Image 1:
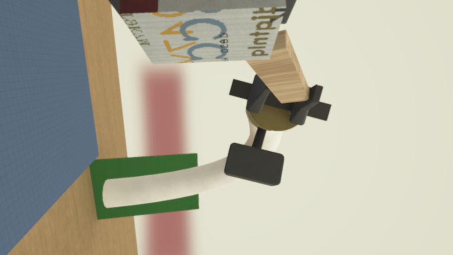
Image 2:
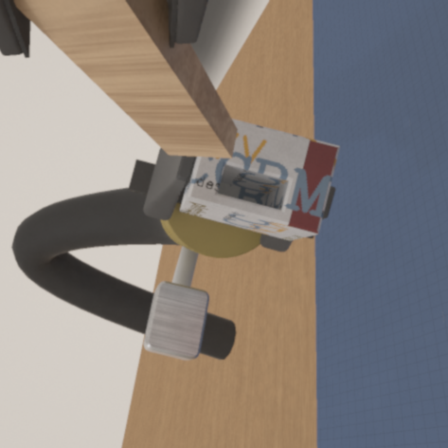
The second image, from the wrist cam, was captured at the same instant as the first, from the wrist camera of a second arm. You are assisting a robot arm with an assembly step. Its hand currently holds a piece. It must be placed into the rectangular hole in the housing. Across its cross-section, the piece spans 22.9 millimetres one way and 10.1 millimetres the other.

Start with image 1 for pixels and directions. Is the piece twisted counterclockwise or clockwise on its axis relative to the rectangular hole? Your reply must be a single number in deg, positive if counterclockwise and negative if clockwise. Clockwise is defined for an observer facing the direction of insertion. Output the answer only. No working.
4
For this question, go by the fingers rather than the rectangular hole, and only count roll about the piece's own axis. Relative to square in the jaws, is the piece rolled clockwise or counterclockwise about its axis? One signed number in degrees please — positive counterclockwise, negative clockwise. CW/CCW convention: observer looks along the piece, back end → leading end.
-16
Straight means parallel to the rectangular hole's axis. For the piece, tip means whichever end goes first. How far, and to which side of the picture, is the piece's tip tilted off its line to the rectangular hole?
25° to the left
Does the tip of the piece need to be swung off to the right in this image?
Yes.
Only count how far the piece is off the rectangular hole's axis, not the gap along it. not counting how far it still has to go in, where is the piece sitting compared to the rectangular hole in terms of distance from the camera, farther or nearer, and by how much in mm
farther, 9.2 mm
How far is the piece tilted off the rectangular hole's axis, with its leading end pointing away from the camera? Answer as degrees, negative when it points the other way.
-3
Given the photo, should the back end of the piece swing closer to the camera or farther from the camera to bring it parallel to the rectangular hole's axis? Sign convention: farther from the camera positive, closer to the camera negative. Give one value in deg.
-3
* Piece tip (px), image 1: (263, 43)
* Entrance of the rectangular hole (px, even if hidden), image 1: (215, 40)
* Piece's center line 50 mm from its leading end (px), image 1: (285, 79)
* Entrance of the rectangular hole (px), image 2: (253, 186)
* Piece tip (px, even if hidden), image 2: (202, 143)
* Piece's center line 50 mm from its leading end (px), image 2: (143, 67)
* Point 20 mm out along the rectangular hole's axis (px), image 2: (269, 174)
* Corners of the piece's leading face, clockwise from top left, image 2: (175, 129), (236, 131), (231, 157), (170, 154)
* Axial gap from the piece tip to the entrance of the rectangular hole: 14.1 mm
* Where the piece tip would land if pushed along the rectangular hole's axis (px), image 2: (197, 154)
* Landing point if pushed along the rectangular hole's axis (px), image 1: (267, 25)
